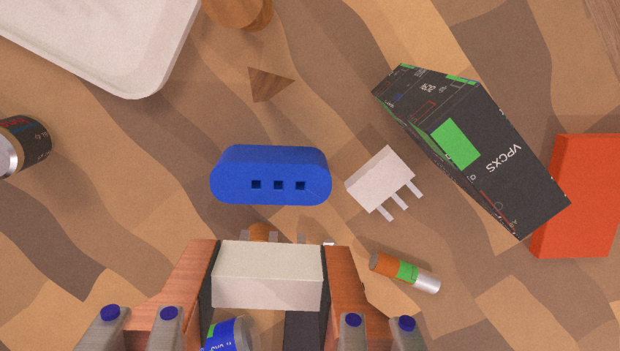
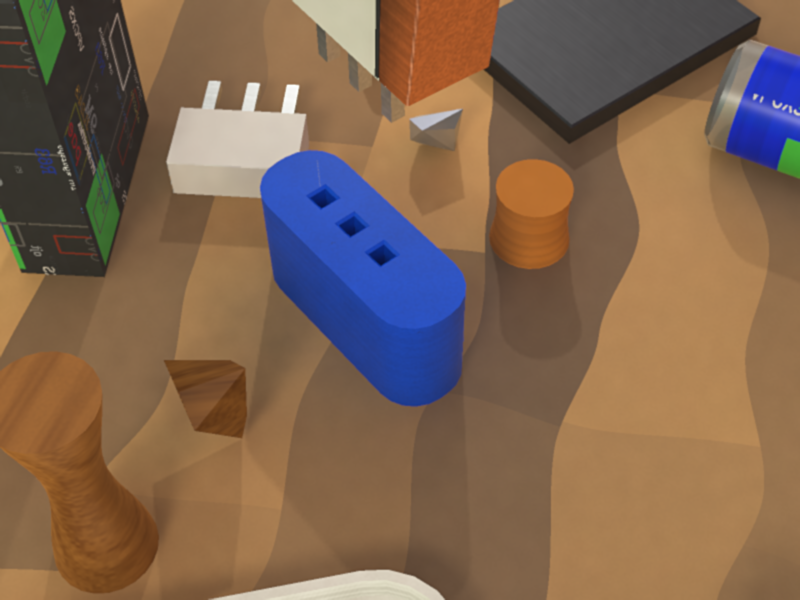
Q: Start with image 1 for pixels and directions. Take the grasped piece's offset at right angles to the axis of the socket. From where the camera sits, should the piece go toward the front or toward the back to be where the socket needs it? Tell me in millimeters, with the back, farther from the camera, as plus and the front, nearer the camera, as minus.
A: -5 mm

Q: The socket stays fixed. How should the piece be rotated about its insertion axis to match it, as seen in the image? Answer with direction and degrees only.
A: counterclockwise 2 degrees
